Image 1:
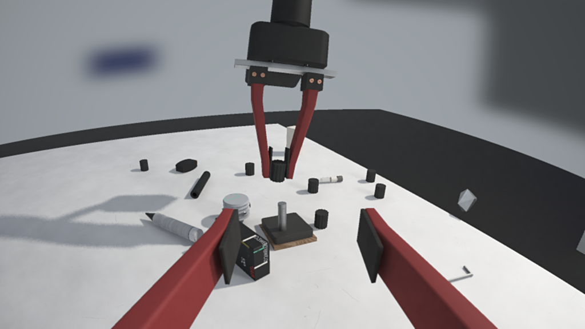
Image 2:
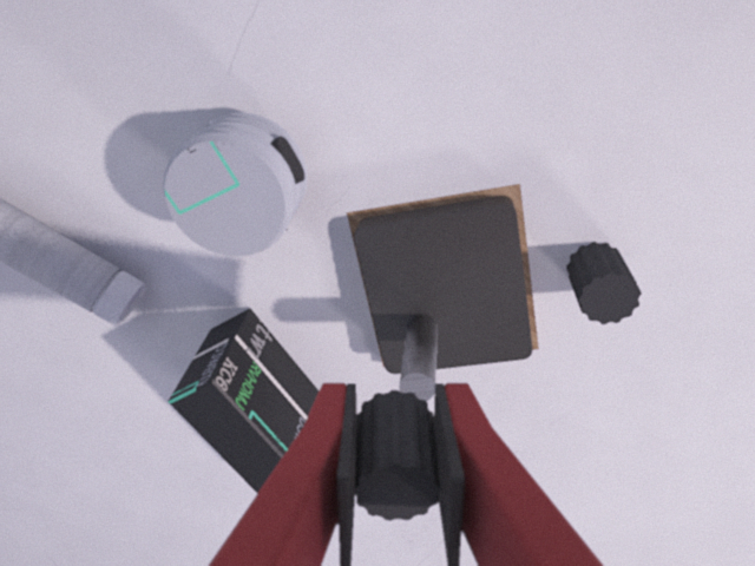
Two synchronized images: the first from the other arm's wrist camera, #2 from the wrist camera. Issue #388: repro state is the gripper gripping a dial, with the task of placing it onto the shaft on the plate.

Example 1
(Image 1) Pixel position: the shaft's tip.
(282, 203)
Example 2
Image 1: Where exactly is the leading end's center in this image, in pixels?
(276, 179)
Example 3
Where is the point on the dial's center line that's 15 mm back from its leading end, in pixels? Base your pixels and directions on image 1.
(278, 165)
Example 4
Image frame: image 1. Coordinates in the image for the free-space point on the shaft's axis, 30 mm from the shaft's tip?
(281, 175)
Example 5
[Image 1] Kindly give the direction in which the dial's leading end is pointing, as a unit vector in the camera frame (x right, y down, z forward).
[-0.13, 0.92, 0.37]
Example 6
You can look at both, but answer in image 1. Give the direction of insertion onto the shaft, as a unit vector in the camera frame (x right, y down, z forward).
[0.00, 0.96, 0.28]
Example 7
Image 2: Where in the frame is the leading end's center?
(394, 418)
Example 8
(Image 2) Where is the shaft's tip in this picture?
(417, 388)
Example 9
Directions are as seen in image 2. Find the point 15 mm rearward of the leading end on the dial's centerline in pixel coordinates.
(396, 477)
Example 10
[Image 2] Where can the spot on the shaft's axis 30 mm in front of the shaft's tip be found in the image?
(409, 475)
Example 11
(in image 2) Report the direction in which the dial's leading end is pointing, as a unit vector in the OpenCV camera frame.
[0.00, -0.54, 0.84]
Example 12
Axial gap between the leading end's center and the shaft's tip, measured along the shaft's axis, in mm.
23.1 mm
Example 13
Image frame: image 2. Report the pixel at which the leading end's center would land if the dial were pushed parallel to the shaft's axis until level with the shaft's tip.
(403, 357)
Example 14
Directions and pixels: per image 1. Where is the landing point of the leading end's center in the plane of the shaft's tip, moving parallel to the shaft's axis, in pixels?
(277, 200)
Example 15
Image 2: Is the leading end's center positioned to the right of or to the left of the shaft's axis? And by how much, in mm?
Left, 4.2 mm
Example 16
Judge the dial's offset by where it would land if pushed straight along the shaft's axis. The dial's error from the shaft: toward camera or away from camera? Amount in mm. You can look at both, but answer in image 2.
Toward camera, 8.4 mm.
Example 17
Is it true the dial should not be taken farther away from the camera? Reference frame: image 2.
No
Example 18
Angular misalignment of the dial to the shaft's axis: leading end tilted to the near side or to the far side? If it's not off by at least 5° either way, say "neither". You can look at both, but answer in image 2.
Near side
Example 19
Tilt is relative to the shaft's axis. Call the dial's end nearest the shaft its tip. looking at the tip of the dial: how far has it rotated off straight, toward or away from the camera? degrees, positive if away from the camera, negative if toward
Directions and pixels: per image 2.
-7°
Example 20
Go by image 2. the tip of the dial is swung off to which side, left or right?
left
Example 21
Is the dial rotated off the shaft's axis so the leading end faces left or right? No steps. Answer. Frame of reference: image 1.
Left
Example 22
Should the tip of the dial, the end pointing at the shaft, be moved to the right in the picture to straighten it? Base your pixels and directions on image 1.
Yes
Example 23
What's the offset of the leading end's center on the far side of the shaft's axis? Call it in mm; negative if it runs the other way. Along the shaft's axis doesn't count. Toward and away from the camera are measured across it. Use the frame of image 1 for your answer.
8.0
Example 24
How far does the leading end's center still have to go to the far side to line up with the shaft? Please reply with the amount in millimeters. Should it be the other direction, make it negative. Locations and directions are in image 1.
-8.0
